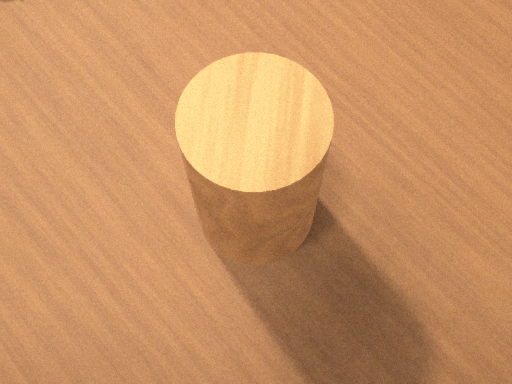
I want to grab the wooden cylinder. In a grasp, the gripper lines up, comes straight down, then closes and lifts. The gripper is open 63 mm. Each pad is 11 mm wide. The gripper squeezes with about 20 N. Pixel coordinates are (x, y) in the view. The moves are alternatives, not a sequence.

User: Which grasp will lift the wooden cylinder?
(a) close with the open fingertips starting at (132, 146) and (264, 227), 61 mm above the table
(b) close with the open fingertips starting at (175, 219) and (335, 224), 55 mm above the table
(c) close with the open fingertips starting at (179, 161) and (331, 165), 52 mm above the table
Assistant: (c)
